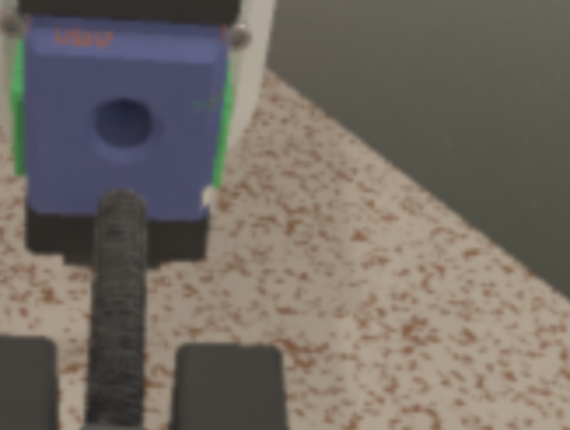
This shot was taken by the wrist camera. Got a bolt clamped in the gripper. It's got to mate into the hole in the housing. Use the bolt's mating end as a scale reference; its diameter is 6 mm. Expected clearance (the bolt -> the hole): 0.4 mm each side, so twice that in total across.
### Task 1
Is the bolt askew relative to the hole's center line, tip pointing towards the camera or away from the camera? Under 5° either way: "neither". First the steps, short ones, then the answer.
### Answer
Tip at x=121, y=208
30 mm back along its center line: x=114, y=406
If it were straight, that would be at x=114, y=406
The difference has a component of 0.0 px towards the camera
At about 6.79 px/mm, that's 0.0 / 6.79 = 0.0 mm
Its rear end leans asin(0.0 / 30) = 0° that way
So: neither

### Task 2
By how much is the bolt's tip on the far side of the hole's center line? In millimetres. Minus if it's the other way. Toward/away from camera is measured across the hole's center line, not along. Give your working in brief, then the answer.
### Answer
Tip at x=121, y=208, hole at x=124, y=130
Gap along the axis ≈ 9.1 mm
Pushed straight in, it lands at x=123, y=159
Its miss has a component of 29.3 px away from the camera
Scale that way ≈ 7.22 px/mm
Offset = 29.3 / 7.22 = 4.1 mm
So: +4.1

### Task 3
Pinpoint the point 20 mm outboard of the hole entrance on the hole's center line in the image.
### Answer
x=119, y=244

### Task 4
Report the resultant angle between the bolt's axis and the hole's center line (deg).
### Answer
0°
